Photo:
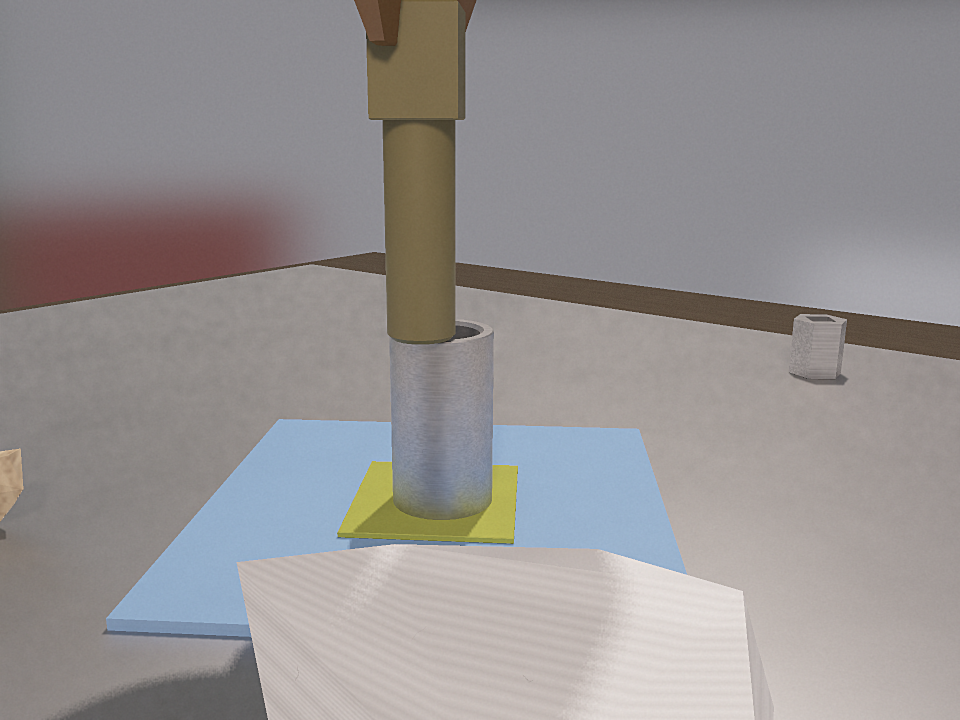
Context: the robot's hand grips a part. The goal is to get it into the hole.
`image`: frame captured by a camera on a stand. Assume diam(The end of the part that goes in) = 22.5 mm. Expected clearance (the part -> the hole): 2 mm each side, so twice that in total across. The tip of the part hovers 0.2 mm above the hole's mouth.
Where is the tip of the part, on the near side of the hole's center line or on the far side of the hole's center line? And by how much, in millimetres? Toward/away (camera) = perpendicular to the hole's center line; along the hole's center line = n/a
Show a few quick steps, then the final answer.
Tip at (421, 337), hole at (441, 329)
Gap along the axis ≈ 0.2 mm
Pushed straight in, it lands at (421, 337)
Its miss has a component of 8.1 px to the near side
Scale that way ≈ 0.69 px/mm
Offset = 8.1 / 0.69 = 11.7 mm
Final answer: 11.7 mm to the near side
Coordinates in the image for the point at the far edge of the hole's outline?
(441, 321)
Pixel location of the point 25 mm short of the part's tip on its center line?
(420, 261)
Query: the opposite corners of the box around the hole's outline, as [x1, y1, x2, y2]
[402, 321, 480, 338]
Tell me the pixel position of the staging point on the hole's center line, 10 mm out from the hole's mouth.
(441, 300)
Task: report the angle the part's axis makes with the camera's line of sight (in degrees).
76
